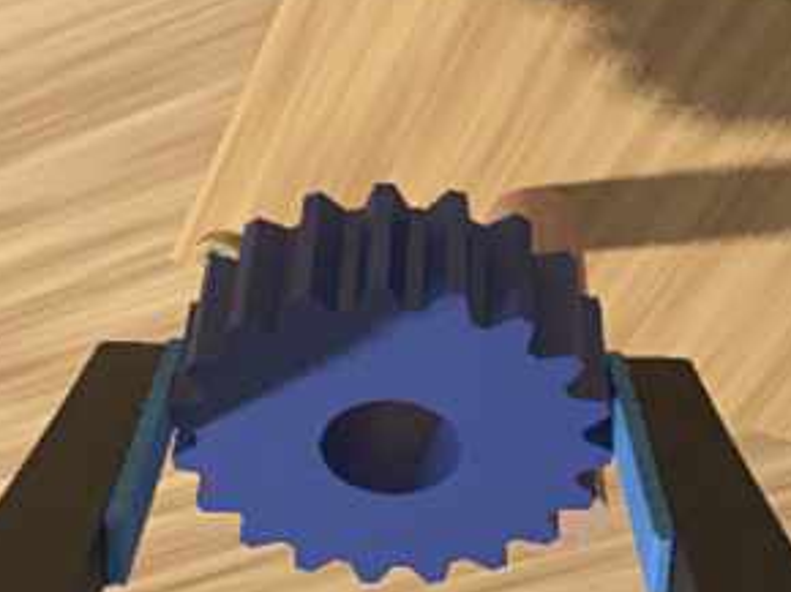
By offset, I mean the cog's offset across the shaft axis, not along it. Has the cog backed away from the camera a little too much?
No
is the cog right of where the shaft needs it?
no
